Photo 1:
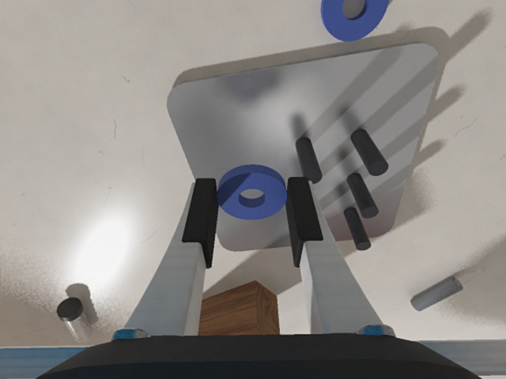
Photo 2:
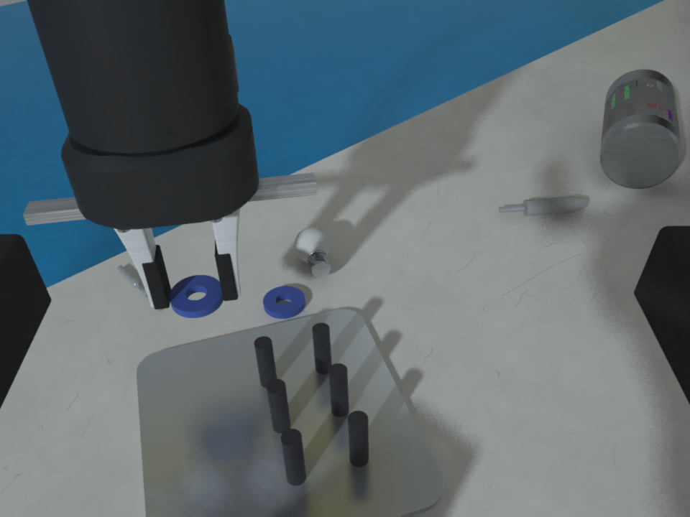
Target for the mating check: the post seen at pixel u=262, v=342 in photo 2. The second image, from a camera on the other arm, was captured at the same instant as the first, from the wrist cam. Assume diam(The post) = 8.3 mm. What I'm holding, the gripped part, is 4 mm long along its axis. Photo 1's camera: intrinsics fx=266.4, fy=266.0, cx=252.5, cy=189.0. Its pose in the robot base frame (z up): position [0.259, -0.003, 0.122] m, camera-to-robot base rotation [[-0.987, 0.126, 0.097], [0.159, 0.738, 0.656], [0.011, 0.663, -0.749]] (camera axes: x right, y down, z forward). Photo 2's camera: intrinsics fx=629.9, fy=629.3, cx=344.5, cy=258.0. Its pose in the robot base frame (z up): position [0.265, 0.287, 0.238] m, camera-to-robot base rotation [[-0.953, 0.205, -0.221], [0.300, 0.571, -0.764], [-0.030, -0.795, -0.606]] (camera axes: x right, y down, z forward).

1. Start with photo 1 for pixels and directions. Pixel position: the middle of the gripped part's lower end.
(251, 189)
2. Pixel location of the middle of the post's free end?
(312, 177)
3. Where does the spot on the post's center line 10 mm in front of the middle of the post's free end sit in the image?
(317, 192)
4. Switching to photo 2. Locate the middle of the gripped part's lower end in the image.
(197, 299)
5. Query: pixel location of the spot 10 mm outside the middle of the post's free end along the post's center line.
(260, 326)
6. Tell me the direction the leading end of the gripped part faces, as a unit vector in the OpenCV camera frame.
[0.01, 0.75, 0.66]
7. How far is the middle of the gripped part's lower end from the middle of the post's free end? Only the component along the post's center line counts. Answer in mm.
21 mm
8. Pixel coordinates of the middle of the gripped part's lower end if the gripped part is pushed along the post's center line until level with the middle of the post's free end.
(205, 332)
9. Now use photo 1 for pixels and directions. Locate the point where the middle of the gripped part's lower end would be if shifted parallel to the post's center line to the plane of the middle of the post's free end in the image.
(251, 155)
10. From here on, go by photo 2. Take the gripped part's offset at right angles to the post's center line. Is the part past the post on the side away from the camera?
Yes
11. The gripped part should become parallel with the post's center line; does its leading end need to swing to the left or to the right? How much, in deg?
0°
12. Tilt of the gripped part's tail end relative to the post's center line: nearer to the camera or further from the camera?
nearer
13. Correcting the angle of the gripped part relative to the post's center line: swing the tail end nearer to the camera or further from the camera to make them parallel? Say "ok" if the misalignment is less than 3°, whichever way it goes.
further
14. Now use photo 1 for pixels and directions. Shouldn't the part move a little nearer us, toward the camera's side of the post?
No
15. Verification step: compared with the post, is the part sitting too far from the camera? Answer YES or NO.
NO
